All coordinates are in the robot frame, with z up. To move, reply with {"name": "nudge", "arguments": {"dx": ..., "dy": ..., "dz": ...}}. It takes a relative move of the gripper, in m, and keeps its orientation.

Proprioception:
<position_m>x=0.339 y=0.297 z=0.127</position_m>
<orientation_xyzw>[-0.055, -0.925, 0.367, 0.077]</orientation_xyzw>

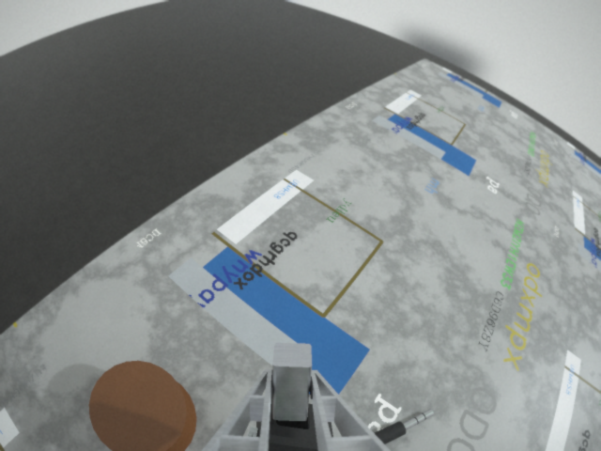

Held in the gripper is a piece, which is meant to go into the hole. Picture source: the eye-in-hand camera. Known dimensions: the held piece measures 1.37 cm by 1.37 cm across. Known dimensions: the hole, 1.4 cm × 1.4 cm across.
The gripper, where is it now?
x=0.339 y=0.297 z=0.127
